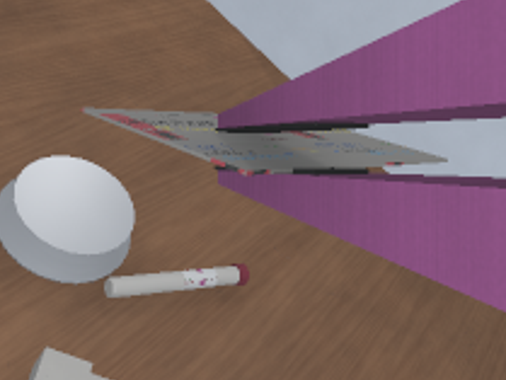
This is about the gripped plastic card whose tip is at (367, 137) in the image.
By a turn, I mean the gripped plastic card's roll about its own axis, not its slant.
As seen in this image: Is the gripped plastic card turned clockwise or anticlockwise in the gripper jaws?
Clockwise
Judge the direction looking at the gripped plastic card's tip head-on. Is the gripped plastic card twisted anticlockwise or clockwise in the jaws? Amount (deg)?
15° anticlockwise
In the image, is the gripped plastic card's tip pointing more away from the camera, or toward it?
Away
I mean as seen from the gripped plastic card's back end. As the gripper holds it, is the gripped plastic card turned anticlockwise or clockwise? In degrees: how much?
15° clockwise
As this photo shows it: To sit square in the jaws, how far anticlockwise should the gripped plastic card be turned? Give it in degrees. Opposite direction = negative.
15
